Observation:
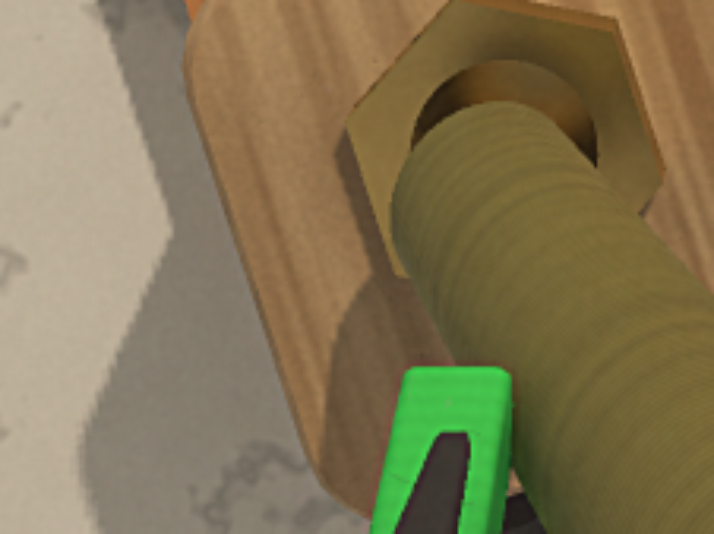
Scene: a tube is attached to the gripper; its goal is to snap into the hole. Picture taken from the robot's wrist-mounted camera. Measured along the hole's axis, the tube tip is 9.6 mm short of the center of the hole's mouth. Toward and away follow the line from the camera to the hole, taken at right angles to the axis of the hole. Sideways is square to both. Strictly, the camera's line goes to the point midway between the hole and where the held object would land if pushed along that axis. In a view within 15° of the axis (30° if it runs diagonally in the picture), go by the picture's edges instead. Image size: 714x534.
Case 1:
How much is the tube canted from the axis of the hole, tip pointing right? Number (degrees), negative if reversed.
-21
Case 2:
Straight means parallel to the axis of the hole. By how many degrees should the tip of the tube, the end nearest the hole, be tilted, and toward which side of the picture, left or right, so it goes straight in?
21° to the right
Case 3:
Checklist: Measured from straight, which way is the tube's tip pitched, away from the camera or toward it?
The tip is pitched 13° away from the camera.
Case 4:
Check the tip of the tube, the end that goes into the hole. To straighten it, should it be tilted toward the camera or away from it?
Toward the camera
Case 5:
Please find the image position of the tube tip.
[486, 200]
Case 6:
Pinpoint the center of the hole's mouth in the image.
[504, 153]
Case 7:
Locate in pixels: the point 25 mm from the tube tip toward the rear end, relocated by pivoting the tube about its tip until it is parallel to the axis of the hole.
[426, 354]
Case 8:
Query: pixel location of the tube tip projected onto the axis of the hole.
[486, 200]
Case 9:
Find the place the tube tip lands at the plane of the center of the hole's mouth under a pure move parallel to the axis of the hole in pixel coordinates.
[504, 153]
